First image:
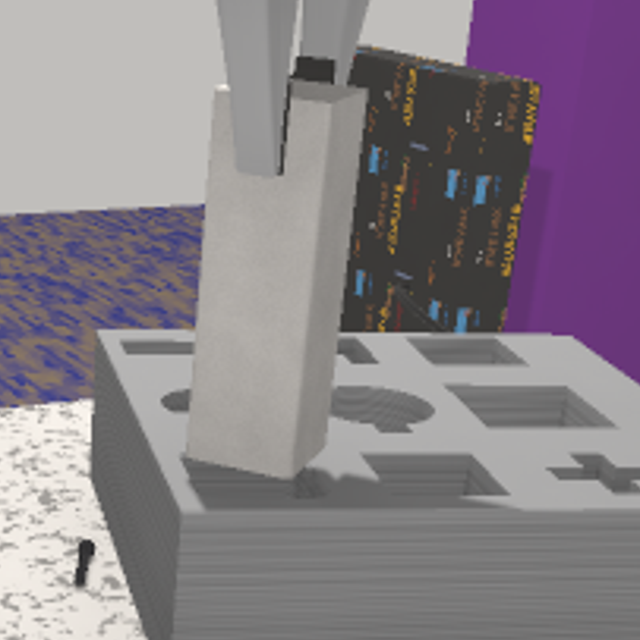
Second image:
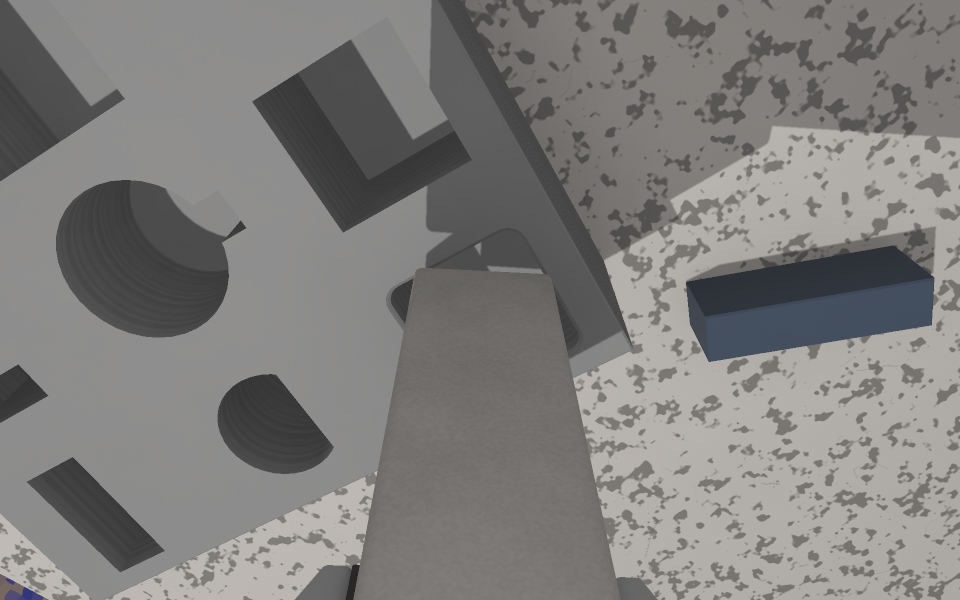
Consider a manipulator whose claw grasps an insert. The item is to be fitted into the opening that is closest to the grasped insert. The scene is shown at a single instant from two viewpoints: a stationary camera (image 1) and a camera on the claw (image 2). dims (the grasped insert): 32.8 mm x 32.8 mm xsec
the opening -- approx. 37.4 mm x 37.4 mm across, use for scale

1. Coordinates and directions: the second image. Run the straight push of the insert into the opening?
No. Turn the insert 33° counterclockwise, as seen from its rear end. Then push it straight in.
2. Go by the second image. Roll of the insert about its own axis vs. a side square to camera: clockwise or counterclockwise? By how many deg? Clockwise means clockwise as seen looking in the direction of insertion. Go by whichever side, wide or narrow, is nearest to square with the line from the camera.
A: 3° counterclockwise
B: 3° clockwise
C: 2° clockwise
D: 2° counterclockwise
B
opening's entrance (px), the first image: (252, 473)
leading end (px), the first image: (256, 451)
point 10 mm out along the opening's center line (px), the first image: (255, 441)
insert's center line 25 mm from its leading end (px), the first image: (264, 370)
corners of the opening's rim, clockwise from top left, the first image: (179, 452), (298, 452), (330, 496), (202, 497)
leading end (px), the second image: (479, 332)
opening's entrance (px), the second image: (485, 320)
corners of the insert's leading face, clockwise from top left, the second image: (414, 267), (552, 274), (540, 392), (411, 386)
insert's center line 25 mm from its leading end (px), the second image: (480, 385)
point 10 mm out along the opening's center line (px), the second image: (485, 339)
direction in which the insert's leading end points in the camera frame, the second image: [0.00, -0.43, 0.90]
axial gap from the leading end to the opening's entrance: 6.7 mm
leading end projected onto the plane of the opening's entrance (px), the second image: (480, 319)
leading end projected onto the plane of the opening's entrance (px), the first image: (254, 472)
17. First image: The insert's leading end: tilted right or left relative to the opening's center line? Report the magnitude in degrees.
0°
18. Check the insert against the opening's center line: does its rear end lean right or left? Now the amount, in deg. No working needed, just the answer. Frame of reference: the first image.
0°
